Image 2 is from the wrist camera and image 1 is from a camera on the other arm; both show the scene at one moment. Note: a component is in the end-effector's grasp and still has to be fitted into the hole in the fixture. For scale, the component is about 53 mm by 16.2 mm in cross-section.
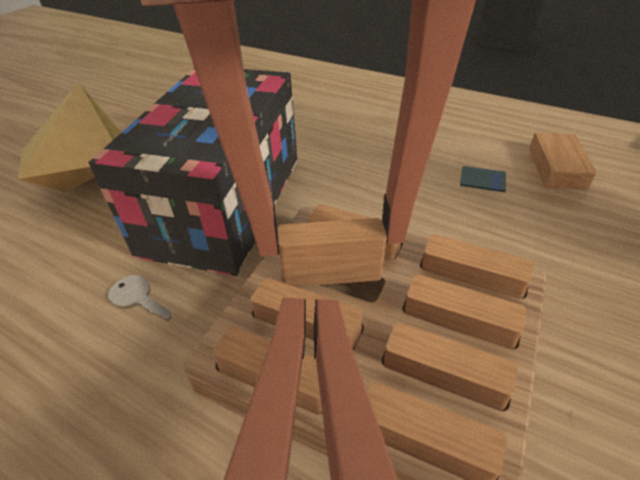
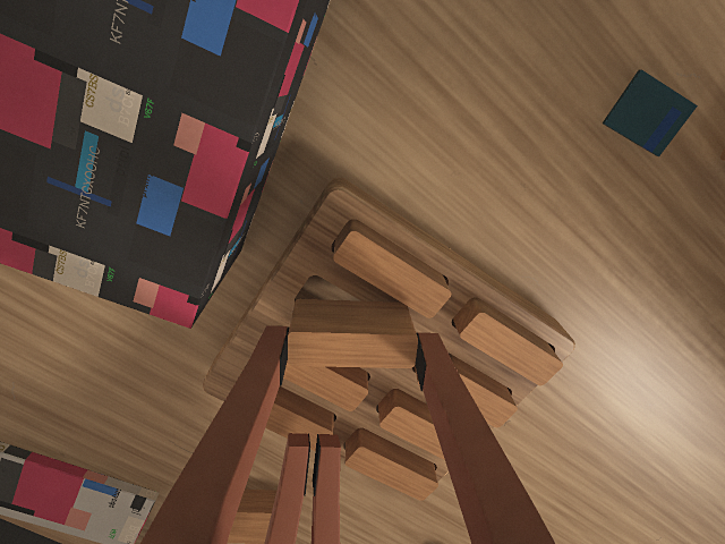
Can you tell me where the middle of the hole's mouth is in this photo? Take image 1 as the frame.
(332, 275)
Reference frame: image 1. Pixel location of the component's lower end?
(331, 272)
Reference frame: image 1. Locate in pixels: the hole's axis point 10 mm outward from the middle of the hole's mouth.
(332, 262)
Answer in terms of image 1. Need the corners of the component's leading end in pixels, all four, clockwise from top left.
(281, 265), (376, 258), (382, 279), (282, 287)
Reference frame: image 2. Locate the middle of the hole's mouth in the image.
(352, 316)
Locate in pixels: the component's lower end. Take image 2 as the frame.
(350, 316)
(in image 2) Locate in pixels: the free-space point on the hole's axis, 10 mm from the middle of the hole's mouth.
(352, 328)
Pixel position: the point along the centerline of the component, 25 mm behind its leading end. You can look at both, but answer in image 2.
(352, 344)
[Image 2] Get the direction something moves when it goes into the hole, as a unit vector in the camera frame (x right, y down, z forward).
[-0.02, -0.41, 0.91]
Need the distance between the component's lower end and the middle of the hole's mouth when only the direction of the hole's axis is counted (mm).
1.1 mm
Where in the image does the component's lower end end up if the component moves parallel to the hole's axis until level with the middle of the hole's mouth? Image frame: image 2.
(350, 314)
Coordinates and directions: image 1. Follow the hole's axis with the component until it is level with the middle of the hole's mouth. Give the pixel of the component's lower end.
(331, 273)
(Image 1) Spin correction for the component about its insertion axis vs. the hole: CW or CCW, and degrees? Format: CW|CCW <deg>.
CW 30.4
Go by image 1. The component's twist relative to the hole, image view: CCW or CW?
CCW
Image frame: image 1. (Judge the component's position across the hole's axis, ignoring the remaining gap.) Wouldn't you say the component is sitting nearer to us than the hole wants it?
No
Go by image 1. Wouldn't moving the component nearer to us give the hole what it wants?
Yes
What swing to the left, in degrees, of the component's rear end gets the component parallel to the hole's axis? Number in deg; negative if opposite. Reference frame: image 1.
1.5
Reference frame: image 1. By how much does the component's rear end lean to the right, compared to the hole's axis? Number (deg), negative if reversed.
1.5
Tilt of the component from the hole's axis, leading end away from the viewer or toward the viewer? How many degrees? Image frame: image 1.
Toward, 1.6°
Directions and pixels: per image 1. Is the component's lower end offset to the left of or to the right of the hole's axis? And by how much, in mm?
Left, 0.8 mm
